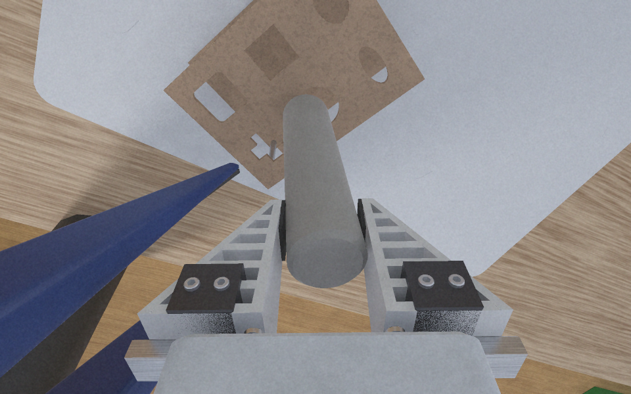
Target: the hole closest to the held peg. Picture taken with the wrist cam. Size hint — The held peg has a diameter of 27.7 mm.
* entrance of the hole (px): (317, 108)
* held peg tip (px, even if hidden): (305, 115)
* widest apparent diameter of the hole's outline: 44 px
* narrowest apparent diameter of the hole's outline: 42 px
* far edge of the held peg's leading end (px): (306, 132)
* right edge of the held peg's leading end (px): (324, 113)
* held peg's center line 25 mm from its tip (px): (308, 133)
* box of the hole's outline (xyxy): [295, 86, 339, 128]
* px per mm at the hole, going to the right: 1.6
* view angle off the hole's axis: 22 degrees
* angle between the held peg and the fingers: 5 degrees
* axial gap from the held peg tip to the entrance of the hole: 10 mm
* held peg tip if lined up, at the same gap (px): (317, 114)
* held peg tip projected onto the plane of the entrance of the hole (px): (305, 109)
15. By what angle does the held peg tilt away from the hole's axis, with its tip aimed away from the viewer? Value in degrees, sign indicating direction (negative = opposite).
0
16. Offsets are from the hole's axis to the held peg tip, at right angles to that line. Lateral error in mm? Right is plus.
-7 mm
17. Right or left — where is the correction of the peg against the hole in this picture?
Right
